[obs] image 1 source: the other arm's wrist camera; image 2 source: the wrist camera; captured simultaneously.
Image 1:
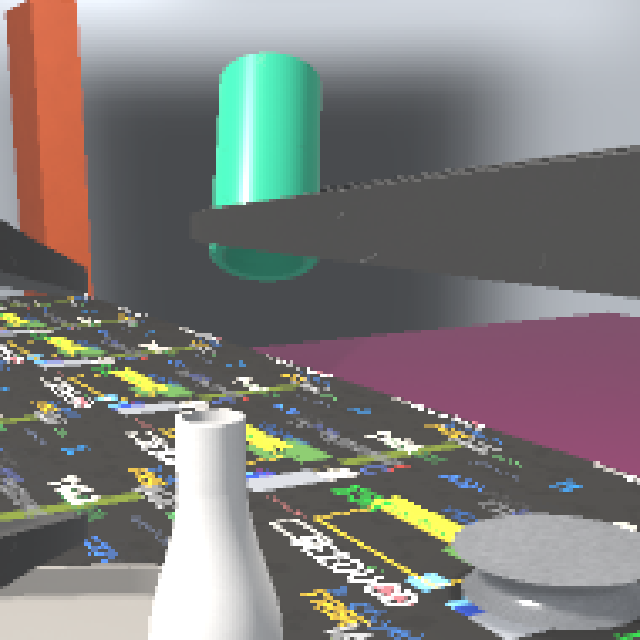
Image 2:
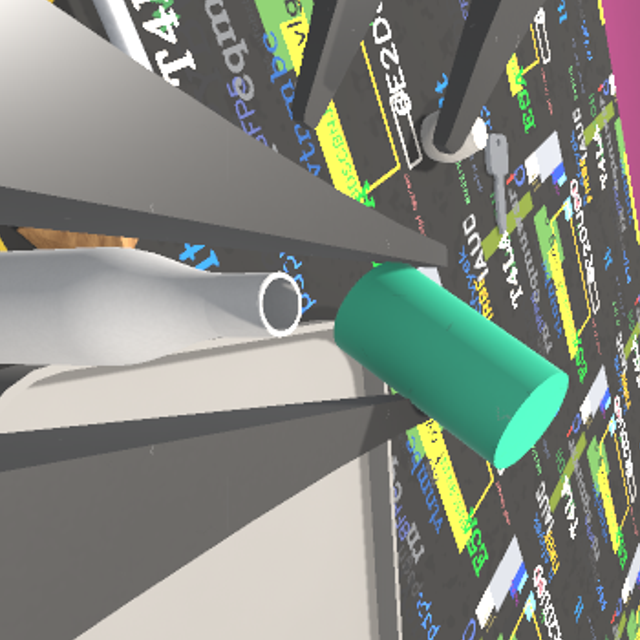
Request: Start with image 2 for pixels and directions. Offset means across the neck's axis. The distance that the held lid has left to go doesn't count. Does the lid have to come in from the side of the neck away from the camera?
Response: No
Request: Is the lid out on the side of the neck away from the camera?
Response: No
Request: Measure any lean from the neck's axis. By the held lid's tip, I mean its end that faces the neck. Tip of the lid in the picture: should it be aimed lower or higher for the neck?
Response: lower
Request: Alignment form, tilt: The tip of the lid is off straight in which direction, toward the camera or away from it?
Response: The tip is off straight by 1.7° away from the camera.
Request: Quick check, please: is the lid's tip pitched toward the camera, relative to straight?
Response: No
